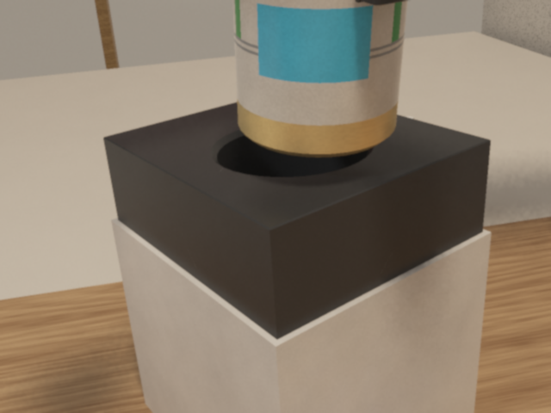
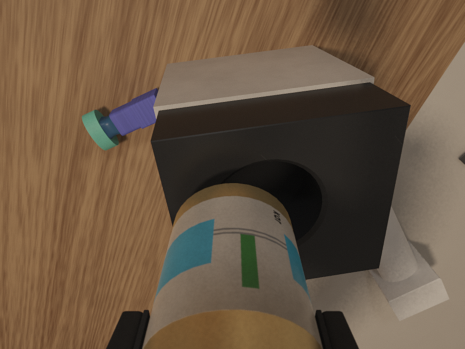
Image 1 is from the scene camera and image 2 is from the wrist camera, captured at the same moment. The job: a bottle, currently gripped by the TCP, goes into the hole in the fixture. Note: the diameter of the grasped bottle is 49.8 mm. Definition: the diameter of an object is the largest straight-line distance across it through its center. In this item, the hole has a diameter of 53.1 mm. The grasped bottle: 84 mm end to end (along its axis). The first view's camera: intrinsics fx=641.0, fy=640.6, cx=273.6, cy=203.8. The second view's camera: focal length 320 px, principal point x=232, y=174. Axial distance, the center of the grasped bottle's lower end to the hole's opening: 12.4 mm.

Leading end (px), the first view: x=316, y=125
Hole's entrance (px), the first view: x=291, y=145
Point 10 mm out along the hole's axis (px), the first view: x=290, y=118
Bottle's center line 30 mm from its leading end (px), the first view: x=318, y=31
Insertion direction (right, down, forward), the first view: [0.06, 0.90, 0.43]
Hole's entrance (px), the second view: x=268, y=212
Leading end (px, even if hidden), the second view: x=232, y=230
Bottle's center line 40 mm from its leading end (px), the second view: x=232, y=311
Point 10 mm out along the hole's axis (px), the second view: x=273, y=226
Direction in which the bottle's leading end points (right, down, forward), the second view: [0.00, -0.50, 0.86]
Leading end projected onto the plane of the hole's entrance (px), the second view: x=229, y=212
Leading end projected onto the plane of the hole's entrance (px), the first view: x=317, y=161

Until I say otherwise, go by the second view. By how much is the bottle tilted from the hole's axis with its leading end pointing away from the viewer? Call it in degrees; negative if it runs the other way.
2

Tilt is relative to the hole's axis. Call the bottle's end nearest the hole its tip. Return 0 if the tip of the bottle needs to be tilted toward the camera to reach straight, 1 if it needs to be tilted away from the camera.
0

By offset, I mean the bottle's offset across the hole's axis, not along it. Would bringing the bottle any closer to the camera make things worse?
Yes

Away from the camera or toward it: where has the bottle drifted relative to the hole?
Toward it

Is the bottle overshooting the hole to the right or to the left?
left

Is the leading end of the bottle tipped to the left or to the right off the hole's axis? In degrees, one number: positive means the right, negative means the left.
6

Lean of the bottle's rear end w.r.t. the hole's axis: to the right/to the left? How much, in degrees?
Left, 6 degrees

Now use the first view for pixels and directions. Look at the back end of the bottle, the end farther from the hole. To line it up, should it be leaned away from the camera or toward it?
Away

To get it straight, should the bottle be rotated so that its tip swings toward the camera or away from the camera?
Toward the camera
